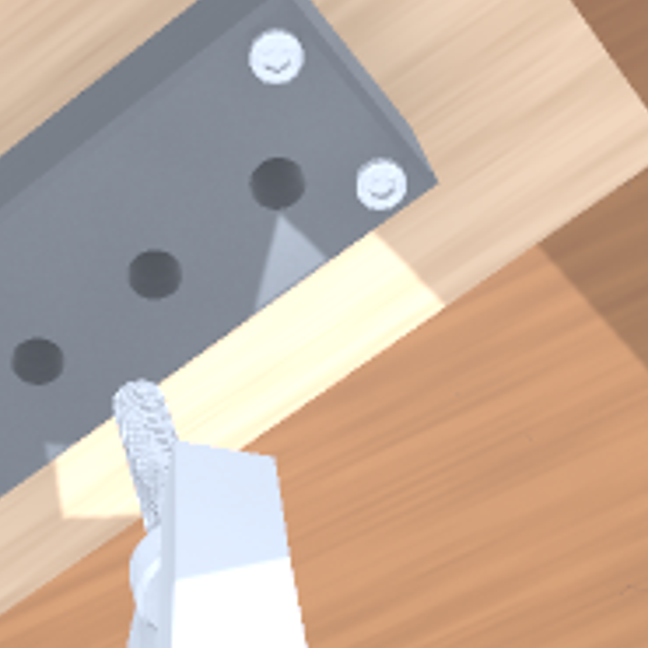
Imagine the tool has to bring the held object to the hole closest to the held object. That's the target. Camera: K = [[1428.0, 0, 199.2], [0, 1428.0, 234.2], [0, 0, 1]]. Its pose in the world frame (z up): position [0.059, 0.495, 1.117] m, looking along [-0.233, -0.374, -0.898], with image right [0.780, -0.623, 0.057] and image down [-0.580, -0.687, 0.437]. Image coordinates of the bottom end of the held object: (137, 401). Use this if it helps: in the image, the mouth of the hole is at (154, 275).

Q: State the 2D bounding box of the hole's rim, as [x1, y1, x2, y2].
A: [127, 250, 182, 299]
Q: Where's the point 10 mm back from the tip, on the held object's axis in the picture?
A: (154, 455)
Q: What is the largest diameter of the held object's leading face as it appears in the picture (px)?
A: 52
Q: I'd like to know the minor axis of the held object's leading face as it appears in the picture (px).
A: 43
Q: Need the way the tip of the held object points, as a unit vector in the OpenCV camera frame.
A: [-0.21, -0.45, 0.87]
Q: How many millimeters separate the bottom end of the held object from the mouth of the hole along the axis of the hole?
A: 25.3 mm
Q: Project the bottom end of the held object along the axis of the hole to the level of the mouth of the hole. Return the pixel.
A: (134, 293)
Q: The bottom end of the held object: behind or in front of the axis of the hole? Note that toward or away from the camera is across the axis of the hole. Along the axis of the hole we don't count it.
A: behind
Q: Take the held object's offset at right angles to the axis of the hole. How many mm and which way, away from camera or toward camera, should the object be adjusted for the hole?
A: 2.4 mm toward the camera.
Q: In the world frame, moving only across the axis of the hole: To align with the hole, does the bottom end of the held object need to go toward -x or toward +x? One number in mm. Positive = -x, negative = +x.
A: -3.6
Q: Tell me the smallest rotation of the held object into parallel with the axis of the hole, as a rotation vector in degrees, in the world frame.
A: [-7, -6, 0]
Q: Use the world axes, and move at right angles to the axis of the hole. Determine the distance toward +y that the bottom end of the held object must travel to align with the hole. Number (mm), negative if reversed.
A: +0.3
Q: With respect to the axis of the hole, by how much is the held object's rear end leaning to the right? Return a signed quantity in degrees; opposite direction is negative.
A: +9
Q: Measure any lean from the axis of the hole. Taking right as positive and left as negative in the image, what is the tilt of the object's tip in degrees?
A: -9°
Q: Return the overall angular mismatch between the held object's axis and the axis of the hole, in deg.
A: 9
